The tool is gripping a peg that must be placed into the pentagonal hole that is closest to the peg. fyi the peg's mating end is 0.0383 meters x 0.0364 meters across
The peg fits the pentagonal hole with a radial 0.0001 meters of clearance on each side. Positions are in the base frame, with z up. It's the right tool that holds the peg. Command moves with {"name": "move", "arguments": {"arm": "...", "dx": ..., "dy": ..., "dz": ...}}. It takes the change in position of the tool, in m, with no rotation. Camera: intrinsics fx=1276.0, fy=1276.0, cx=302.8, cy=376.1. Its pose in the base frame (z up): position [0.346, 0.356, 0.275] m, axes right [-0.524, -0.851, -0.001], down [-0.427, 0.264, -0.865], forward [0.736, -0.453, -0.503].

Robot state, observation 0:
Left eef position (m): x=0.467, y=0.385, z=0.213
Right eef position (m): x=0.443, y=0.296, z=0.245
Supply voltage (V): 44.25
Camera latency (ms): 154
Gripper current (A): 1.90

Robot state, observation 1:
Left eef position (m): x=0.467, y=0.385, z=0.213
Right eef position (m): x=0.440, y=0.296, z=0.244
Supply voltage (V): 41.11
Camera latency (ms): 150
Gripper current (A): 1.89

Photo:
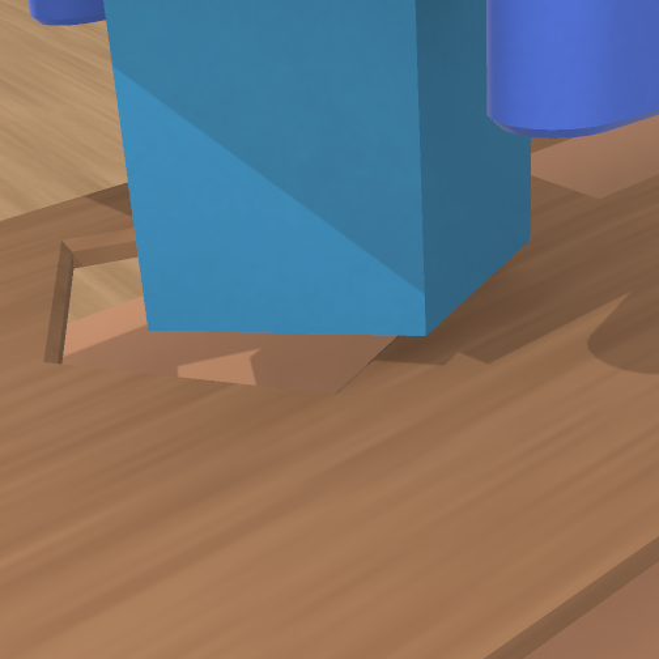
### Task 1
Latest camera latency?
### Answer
150 ms
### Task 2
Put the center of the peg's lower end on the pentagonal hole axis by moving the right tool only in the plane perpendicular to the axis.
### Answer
{"name": "move", "arguments": {"arm": "right", "dx": 0.003, "dy": 0.007, "dz": 0.000}}
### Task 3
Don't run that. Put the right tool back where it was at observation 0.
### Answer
{"name": "move", "arguments": {"arm": "right", "dx": 0.003, "dy": 0.000, "dz": 0.001}}
